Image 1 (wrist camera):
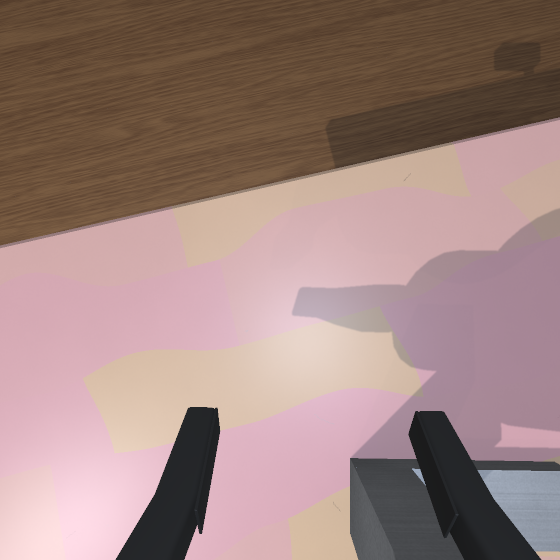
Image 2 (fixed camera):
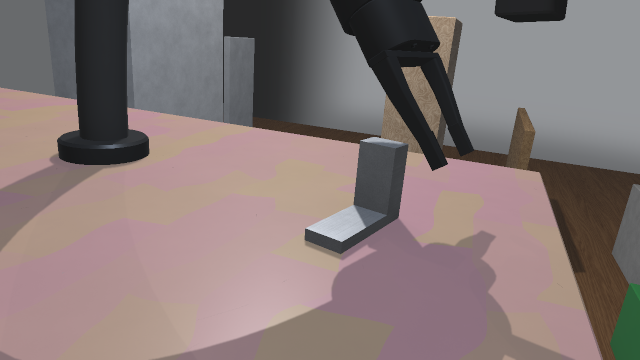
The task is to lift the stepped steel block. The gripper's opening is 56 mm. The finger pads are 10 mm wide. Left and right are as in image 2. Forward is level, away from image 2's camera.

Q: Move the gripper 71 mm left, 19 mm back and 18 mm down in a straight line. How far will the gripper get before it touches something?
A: About 65 mm
